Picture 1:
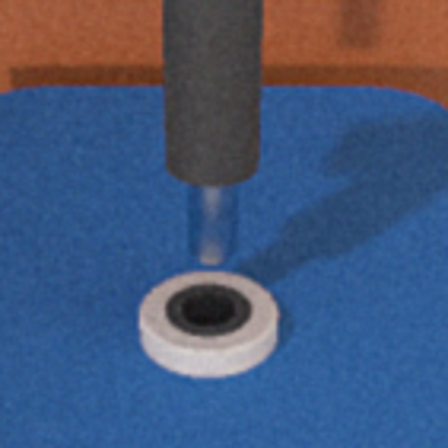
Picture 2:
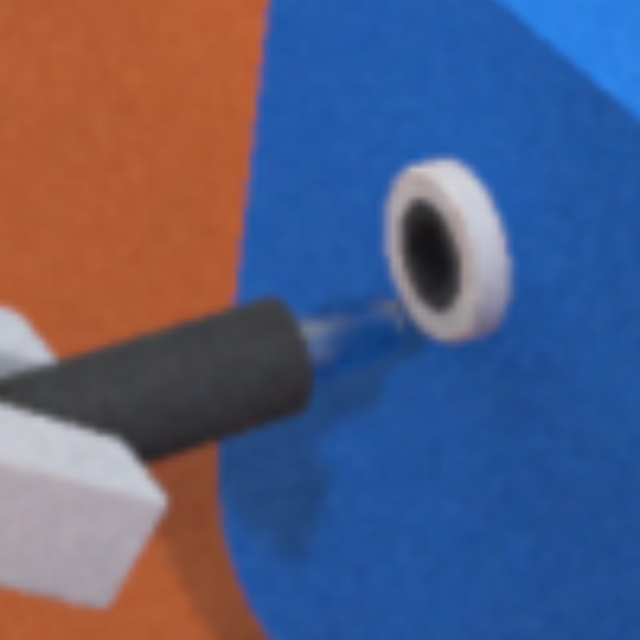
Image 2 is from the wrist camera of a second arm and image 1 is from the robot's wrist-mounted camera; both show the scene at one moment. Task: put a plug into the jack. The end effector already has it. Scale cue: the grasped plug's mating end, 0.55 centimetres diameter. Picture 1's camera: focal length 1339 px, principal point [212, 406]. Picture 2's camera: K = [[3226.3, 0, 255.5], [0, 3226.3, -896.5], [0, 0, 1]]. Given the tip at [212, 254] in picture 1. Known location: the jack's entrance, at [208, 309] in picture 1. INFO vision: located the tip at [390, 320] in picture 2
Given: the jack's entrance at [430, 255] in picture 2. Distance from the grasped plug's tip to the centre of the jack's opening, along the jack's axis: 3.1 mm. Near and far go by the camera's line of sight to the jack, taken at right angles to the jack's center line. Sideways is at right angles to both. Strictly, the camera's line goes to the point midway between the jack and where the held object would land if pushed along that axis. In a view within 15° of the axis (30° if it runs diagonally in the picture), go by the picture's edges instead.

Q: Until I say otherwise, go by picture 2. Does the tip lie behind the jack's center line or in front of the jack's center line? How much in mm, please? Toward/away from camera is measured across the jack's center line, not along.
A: behind, 4 mm
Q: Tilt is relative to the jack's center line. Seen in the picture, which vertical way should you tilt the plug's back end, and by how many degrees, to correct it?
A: Up, 2°
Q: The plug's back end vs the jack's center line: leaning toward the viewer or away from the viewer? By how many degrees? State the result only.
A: away, 2 degrees
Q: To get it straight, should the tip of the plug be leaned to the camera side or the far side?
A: Lean it 2° to the far side.
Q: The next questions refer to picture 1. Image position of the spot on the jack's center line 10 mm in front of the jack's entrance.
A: [208, 231]
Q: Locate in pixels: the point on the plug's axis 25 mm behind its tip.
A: [212, 35]
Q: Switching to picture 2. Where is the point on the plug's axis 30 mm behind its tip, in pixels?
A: [86, 417]
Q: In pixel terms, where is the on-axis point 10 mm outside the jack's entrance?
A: [333, 280]
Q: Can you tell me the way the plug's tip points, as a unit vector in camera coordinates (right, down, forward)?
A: [0.86, -0.08, 0.50]
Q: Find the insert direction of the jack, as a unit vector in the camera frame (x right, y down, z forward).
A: [0.86, -0.03, 0.51]
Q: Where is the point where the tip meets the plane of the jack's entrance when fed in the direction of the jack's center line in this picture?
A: [420, 312]
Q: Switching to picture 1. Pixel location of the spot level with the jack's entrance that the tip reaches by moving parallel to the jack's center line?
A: [212, 277]
